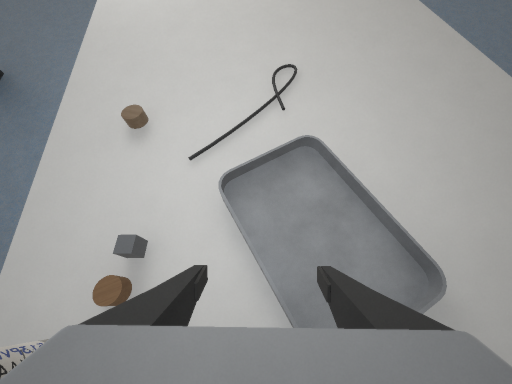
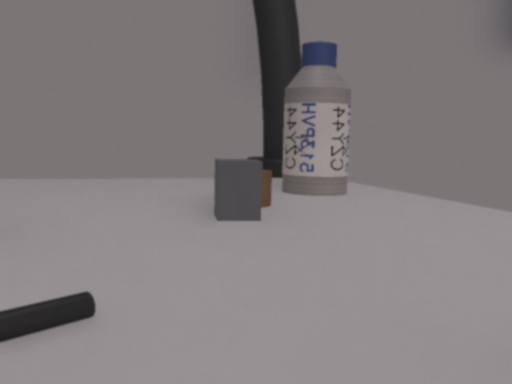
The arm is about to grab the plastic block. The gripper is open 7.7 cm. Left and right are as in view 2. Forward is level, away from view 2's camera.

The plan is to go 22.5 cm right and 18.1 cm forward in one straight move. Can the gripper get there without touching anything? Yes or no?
Yes
